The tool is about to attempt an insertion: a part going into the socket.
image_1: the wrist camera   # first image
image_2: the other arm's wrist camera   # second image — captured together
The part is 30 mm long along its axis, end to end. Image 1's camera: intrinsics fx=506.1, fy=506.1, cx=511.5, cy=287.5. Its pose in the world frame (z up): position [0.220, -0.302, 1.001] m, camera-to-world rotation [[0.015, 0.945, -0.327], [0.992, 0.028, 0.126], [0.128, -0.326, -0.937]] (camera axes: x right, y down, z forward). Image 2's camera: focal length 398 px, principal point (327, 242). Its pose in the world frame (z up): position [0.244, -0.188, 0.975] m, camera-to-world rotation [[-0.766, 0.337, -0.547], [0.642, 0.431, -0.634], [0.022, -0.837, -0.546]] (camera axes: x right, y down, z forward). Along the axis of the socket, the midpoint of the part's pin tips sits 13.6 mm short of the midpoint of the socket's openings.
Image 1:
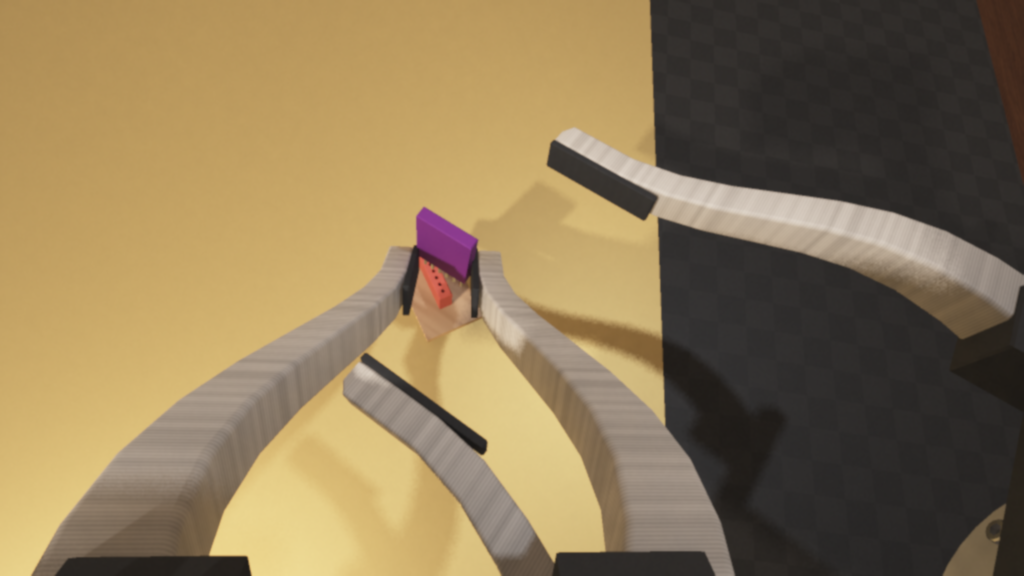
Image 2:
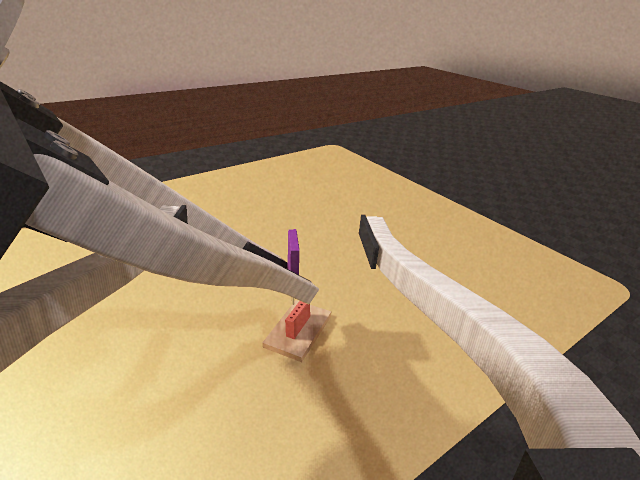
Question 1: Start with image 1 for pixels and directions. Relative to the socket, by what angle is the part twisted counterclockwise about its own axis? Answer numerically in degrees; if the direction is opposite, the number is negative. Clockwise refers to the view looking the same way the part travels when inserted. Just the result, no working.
32
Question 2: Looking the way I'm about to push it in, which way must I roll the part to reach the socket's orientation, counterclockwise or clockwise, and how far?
Clockwise, 32°.
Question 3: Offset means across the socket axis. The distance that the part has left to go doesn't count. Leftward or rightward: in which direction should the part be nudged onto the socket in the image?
Leftward
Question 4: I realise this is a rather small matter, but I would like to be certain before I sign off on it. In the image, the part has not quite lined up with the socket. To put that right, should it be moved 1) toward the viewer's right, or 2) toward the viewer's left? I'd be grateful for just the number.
2
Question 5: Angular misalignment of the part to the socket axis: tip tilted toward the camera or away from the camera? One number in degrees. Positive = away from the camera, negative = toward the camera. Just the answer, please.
-2
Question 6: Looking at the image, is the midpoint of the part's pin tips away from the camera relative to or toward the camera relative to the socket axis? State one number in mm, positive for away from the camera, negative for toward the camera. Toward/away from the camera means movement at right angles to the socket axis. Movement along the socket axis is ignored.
-5.2
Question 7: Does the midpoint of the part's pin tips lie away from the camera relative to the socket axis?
No
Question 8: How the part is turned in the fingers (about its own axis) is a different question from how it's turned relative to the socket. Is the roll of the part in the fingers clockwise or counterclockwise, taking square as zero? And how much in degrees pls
Clockwise, 30 degrees
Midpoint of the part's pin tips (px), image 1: (443, 274)
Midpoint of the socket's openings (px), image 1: (435, 274)
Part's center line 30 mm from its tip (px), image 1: (447, 227)
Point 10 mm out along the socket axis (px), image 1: (434, 262)
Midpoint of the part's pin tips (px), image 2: (292, 294)
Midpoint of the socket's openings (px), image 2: (298, 309)
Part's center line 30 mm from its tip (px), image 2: (293, 239)
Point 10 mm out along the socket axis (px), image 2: (297, 293)
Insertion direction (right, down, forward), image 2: [-0.02, 0.84, 0.55]
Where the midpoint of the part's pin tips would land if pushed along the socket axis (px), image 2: (292, 316)
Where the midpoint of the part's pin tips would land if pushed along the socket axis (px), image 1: (443, 288)
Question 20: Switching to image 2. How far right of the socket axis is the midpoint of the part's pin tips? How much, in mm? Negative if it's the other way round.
-2.5
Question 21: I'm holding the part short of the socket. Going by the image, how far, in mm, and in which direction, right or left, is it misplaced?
2.5 mm, left
